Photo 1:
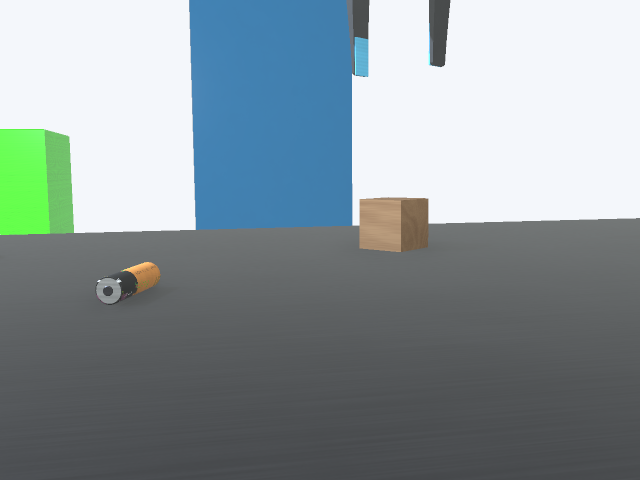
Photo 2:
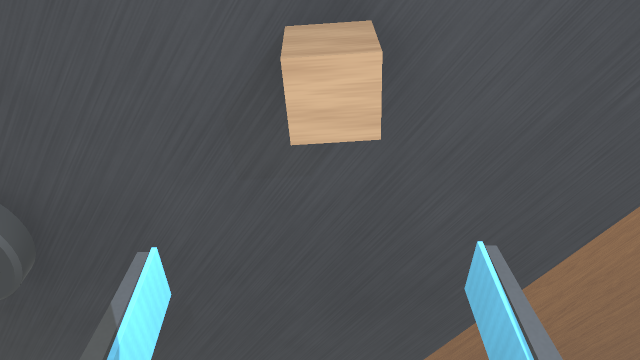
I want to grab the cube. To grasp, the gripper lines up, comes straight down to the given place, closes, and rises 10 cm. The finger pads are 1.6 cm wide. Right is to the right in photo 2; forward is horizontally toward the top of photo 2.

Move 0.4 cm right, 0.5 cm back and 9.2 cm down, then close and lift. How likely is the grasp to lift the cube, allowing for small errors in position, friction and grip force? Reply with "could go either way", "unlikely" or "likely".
unlikely

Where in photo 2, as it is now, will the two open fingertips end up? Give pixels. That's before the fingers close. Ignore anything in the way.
(237, 107) and (413, 104)

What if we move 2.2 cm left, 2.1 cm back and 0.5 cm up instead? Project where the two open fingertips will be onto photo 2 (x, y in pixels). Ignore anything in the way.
(89, 347) and (373, 341)

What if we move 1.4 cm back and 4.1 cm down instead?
(206, 205) and (425, 201)

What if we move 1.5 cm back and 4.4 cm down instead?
(208, 202) and (423, 198)

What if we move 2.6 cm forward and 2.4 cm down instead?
(169, 120) and (462, 115)
